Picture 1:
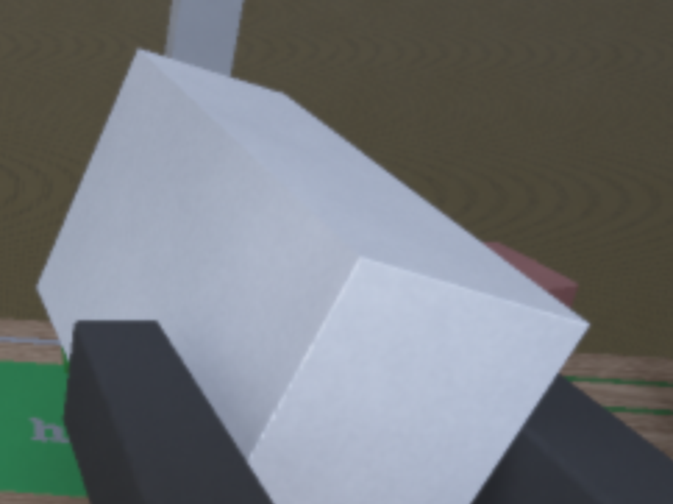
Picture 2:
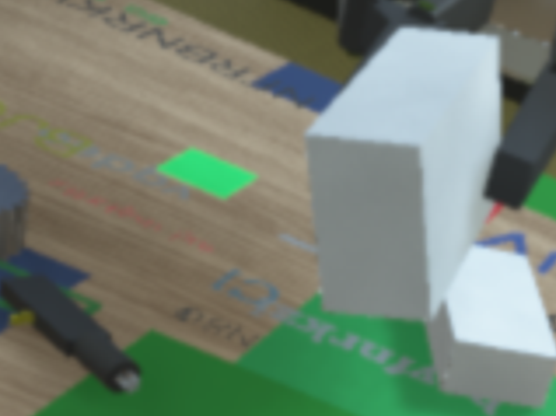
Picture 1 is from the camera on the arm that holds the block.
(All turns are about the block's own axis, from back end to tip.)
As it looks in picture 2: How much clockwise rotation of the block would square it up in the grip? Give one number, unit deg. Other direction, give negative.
17

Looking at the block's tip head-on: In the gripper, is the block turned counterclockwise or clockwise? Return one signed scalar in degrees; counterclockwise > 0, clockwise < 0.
17

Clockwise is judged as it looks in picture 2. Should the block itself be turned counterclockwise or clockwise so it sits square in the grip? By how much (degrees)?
17° clockwise

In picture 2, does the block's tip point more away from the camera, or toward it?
Toward
